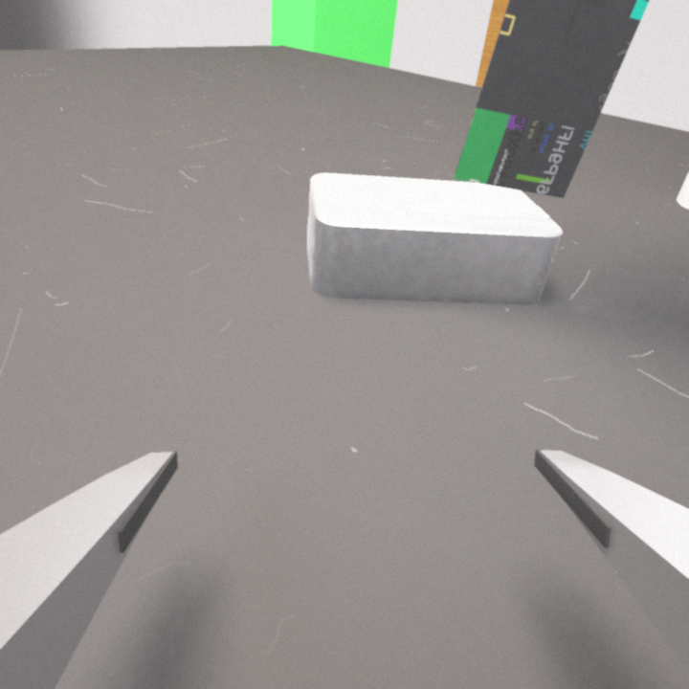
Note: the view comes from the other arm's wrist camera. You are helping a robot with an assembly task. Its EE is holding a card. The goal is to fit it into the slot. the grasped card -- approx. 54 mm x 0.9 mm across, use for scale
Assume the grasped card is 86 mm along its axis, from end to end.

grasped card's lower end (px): [509, 188]
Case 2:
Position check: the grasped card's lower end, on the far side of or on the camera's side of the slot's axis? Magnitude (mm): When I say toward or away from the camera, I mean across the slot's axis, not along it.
9.3 mm to the camera's side
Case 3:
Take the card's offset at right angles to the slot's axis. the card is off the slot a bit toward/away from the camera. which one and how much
toward, 9.3 mm
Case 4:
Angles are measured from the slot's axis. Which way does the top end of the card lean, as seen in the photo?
Right
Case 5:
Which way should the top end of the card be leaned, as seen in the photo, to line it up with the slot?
Left
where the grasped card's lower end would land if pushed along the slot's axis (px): [501, 218]
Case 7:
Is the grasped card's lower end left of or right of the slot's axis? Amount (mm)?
12.5 mm right
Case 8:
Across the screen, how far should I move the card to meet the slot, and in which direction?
12.5 mm to the left
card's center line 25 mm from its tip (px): [531, 131]
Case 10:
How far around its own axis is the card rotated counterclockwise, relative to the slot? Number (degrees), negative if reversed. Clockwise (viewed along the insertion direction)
1.5
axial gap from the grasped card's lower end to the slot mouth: 14.3 mm
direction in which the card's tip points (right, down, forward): [-0.20, 0.82, 0.54]
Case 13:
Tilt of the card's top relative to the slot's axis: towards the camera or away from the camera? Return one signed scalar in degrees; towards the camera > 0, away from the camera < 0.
-2.5
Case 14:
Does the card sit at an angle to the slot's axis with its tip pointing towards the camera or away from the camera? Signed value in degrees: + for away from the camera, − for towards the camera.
-2.5
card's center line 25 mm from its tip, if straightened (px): [525, 130]
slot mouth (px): [476, 207]
